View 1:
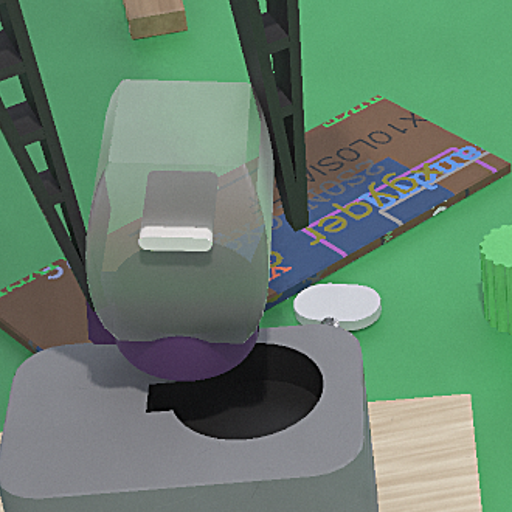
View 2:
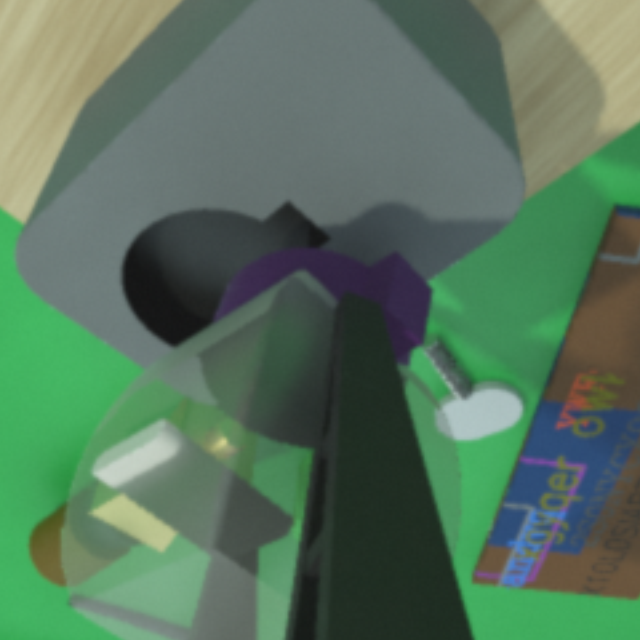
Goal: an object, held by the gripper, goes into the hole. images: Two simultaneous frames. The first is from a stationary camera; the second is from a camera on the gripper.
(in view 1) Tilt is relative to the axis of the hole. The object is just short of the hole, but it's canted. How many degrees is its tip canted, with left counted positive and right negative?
+6°
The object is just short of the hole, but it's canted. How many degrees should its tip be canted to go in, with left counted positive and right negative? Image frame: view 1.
-6°
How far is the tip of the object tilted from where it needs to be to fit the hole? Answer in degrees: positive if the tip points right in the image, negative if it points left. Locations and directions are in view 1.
-6°
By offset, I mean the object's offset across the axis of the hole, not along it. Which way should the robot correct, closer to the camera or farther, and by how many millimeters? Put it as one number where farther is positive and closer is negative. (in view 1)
-12 mm
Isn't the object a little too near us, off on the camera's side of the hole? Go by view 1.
No
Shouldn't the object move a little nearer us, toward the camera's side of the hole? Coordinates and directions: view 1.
Yes
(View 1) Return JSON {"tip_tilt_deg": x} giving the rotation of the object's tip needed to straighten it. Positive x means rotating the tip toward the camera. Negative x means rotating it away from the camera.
{"tip_tilt_deg": 5}
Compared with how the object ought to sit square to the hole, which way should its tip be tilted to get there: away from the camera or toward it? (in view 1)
Toward it
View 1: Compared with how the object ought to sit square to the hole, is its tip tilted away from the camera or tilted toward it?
Away from the camera
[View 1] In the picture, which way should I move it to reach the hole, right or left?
right
